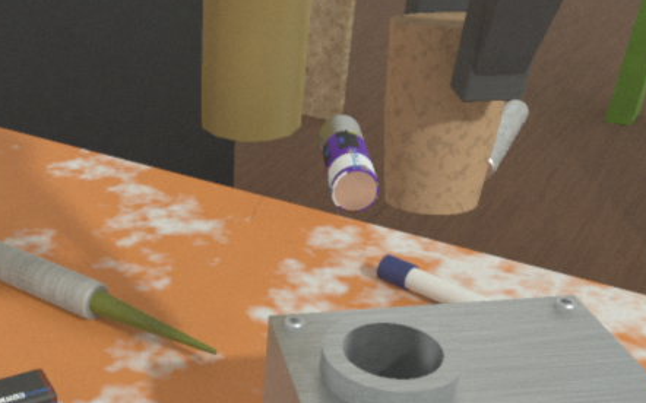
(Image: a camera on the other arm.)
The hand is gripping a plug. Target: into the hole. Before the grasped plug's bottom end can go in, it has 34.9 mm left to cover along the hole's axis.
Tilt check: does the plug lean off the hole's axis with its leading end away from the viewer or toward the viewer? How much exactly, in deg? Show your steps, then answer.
Leading end at (430, 200)
30 mm back along its center line: (450, 49)
If it were straight, that would be at (458, 53)
The difference has a component of 5.2 px away from the viewer
At about 1.45 px/mm, that's 5.2 / 1.45 = 3.6 mm
Its top leans asin(3.6 / 30) = 7° that way, so its leading end points toward the viewer
=> toward, 7 degrees
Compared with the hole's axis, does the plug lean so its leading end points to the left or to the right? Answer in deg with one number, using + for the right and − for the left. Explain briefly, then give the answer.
Leading end at (430, 200)
30 mm back along its center line: (450, 49)
If it were straight, that would be at (458, 53)
The difference has a component of 8.1 px to the left
At about 5.41 px/mm, that's 8.1 / 5.41 = 1.5 mm
Its top leans asin(1.5 / 30) = 3° that way, so its leading end points to the right
=> 3
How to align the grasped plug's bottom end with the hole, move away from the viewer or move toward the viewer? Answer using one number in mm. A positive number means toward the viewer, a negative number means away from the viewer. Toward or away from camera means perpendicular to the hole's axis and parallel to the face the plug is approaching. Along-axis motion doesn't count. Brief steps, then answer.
Leading end at (430, 200), hole at (392, 349)
Gap along the axis ≈ 34.9 mm
Pushed straight in, it lands at (404, 337)
Its miss has a component of 14.4 px away from the viewer
Scale that way ≈ 2.33 px/mm
Offset = 14.4 / 2.33 = 6.2 mm
=> 6.2
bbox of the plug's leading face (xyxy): [385, 187, 477, 214]
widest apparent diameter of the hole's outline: 103 px
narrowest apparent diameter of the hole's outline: 55 px
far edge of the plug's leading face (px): (432, 187)
